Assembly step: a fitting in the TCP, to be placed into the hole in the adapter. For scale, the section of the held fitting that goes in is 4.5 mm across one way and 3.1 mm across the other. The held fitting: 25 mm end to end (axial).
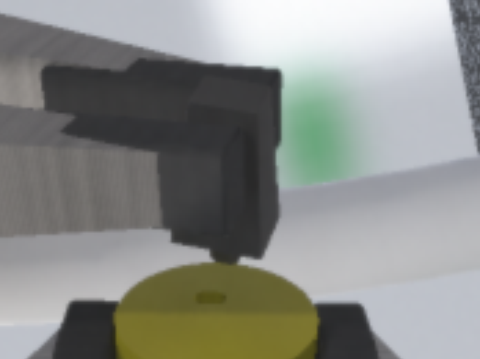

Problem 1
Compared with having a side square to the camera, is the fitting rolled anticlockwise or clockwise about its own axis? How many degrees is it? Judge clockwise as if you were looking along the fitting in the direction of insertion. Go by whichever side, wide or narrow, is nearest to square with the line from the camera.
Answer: Can't tell exactly from this view: somewhere between 34° clockwise and 5° anticlockwise. I'd look again from closer, or from another side.
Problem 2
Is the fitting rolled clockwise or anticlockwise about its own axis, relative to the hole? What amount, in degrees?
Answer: Unclear from this view: somewhere between 37° clockwise and 2° anticlockwise. A closer look or another angle would help.
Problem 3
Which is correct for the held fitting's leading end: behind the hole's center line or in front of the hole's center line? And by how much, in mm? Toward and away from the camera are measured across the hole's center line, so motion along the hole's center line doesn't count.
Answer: 0.1 mm behind
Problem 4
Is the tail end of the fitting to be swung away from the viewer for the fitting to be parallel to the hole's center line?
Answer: yes
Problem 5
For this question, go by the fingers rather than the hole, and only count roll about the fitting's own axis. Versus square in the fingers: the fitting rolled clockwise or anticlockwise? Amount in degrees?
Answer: Unclear from this view: probably between 31° clockwise and 8° anticlockwise. A closer look or another angle would help.
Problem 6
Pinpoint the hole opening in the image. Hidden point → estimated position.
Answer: [210, 297]
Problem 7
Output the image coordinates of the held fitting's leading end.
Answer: [225, 257]
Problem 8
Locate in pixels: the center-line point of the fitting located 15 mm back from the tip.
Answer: [227, 167]
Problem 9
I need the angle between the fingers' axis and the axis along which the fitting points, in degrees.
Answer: 95
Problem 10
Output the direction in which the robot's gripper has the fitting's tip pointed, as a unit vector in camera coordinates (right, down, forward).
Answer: [-0.02, 0.70, 0.71]
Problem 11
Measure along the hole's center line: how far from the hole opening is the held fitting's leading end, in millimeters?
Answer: 6.9 mm
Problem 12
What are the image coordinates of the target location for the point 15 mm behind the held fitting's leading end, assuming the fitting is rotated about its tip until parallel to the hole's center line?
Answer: [227, 160]
